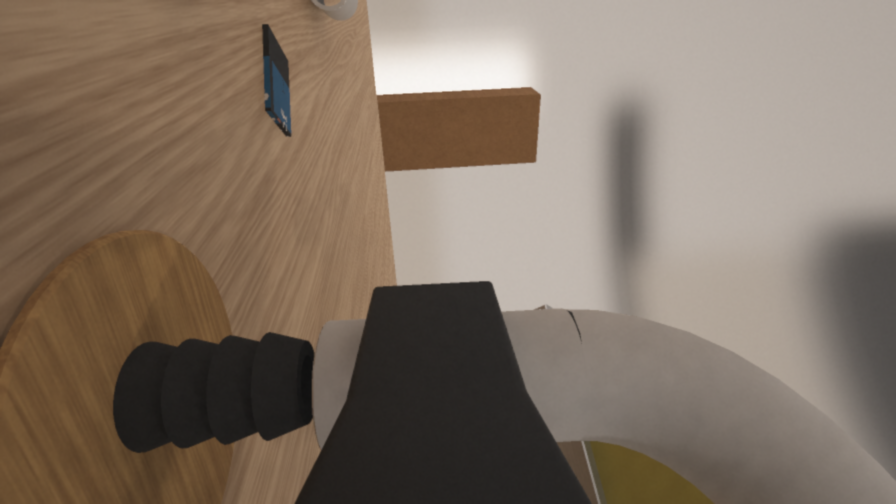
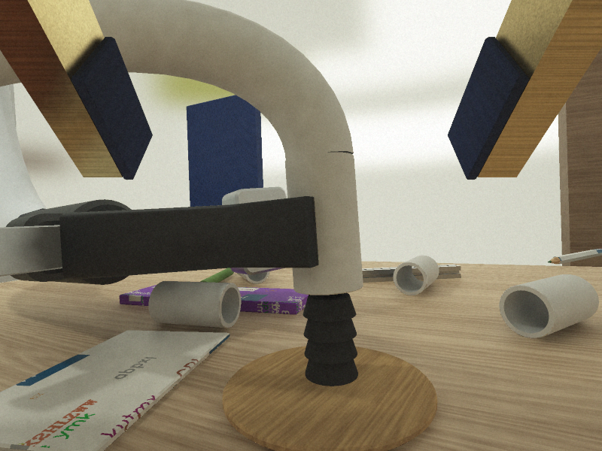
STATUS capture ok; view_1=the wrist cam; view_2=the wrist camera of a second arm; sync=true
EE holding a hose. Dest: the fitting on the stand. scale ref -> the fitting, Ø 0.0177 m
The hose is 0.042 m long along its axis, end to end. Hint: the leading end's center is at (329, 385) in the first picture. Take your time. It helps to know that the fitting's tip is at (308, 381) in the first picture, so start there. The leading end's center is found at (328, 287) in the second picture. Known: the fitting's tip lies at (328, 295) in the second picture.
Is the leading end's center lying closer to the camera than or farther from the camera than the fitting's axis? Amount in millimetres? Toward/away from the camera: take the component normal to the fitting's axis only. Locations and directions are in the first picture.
Farther, 2 mm

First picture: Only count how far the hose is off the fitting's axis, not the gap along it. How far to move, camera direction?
2 mm toward the camera.
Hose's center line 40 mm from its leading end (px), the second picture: (319, 165)
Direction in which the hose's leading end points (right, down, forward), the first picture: [-1.00, 0.05, -0.03]
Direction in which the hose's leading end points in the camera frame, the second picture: [0.07, 1.00, -0.01]
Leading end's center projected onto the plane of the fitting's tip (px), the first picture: (311, 387)
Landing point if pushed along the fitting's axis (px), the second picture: (328, 297)

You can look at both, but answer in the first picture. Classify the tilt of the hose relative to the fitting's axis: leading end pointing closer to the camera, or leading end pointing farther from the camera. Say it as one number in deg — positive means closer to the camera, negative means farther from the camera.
-1

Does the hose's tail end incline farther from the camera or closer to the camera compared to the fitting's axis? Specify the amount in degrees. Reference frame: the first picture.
Closer, 1 deg
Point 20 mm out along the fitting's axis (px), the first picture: (425, 371)

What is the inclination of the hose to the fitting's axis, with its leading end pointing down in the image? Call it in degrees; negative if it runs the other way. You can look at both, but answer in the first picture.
-2

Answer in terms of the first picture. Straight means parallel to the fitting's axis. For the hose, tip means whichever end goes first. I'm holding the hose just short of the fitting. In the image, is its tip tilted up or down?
Up
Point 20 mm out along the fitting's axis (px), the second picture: (326, 235)
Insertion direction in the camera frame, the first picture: [-1.00, 0.07, -0.06]
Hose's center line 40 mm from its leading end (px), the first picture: (555, 372)

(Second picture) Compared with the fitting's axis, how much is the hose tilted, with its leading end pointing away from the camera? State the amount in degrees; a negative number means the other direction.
-1

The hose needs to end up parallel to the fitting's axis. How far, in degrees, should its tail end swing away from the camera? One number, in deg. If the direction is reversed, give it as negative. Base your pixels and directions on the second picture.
-1
